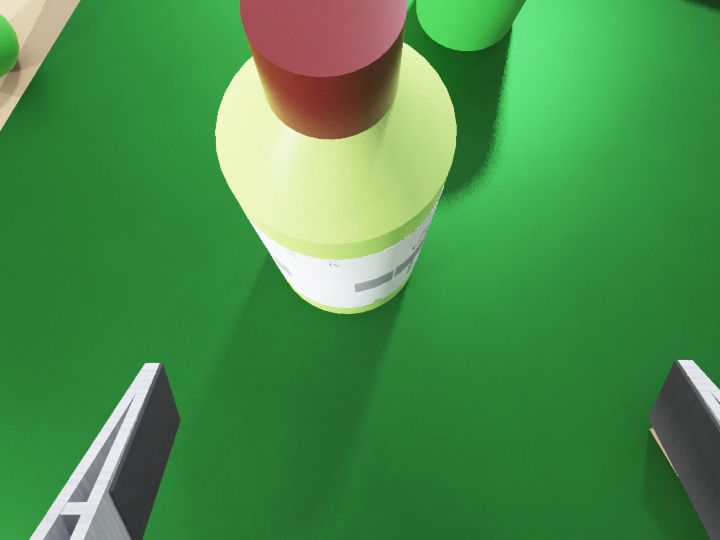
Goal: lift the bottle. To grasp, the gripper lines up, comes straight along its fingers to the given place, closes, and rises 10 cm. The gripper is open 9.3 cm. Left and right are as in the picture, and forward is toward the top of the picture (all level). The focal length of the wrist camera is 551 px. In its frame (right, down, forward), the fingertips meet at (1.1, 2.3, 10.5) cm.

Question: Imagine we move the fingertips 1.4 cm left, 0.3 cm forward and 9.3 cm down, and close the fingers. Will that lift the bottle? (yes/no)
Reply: no

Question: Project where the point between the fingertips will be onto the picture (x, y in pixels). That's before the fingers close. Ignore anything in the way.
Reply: (352, 389)

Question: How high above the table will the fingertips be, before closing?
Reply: 2.2 cm

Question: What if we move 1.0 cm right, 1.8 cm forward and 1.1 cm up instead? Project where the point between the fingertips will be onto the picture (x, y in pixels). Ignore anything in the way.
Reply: (473, 287)

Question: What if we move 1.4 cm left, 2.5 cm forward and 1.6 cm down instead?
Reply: (345, 281)

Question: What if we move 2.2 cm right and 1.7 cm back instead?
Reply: (536, 485)

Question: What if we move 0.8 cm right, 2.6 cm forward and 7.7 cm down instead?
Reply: (416, 317)

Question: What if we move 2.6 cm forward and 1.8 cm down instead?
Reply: (406, 277)

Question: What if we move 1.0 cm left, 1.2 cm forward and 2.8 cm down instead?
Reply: (362, 345)
